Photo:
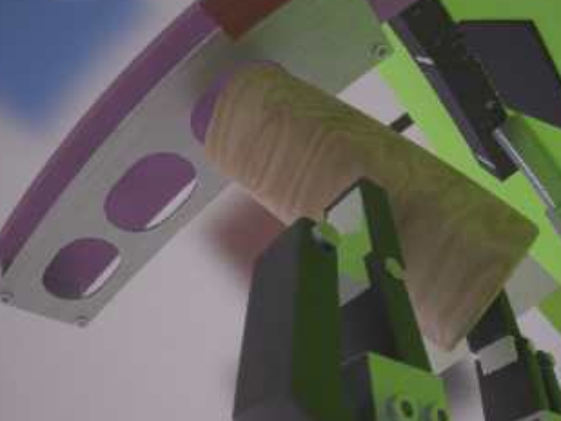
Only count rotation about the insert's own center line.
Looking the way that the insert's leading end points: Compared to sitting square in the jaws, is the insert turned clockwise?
No
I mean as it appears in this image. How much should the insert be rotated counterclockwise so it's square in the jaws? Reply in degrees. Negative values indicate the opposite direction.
-16.0
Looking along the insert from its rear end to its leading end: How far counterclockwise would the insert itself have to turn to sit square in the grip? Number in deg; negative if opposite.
-16.0
